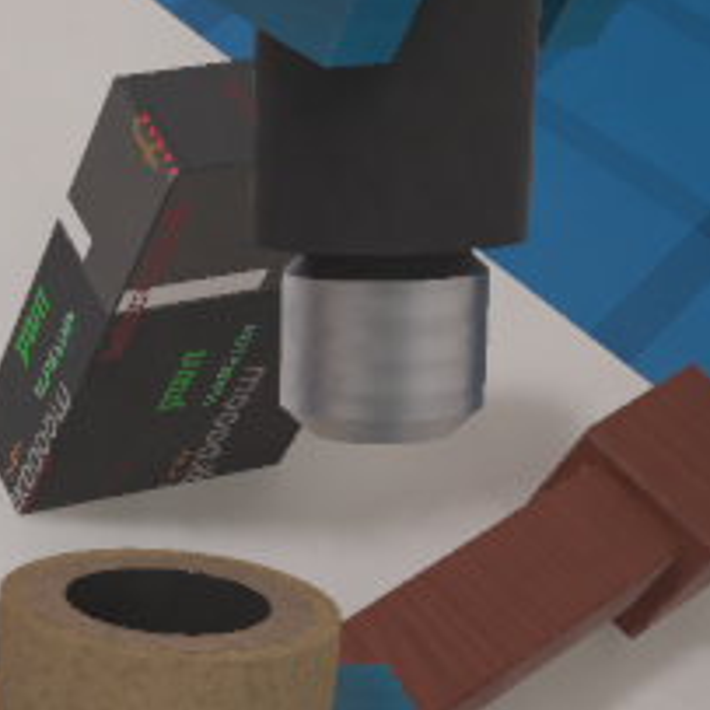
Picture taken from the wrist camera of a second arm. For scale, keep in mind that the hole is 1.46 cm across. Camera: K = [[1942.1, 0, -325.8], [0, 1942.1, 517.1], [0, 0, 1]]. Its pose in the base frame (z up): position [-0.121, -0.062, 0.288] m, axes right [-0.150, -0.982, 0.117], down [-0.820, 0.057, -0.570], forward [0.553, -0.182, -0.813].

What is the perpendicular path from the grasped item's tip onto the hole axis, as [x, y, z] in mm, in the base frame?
[-2.5, 17.3, 2.0]
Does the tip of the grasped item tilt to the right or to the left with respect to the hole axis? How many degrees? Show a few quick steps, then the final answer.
Tip at [379, 431]
20 mm back along its center line: [388, 155]
If it were straight, that would be at [410, 156]
The difference has a component of 21.0 px to the left
At about 14.98 px/mm, that's 21.0 / 14.98 = 1.4 mm
Its rear end leans asin(1.4 / 20) = 4° that way, so its tip points to the right
Final answer: right, 4°
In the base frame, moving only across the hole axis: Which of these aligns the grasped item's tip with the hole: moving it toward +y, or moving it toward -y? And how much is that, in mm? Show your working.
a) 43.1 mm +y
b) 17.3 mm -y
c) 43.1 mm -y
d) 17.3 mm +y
Move to the right ≈ -13.6 mm, along [-0.38, -0.88, 0.30]
Move away from the viewer ≈ -11.2 mm, along [0.69, -0.48, -0.54]
y: -13.6 × -0.88 + -11.2 × -0.48 = 17.3 mm
Final answer: d
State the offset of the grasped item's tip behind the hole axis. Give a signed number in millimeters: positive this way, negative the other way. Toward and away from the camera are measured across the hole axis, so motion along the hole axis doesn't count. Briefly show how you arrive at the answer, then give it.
Tip at [379, 431], hole at [166, 600]
Gap along the axis ≈ 10.9 mm
Pushed straight in, it lands at [363, 571]
Its miss has a component of 48.3 px away from the viewer
Scale that way ≈ 4.31 px/mm
Offset = 48.3 / 4.31 = 11.2 mm
Final answer: 11.2
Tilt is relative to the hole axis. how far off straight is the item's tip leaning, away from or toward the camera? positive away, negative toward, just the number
-3°
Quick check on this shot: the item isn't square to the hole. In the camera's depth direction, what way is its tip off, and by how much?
Toward the camera, 3°
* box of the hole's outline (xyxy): [64, 567, 271, 636]
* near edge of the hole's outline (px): [158, 634]
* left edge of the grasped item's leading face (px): [309, 430]
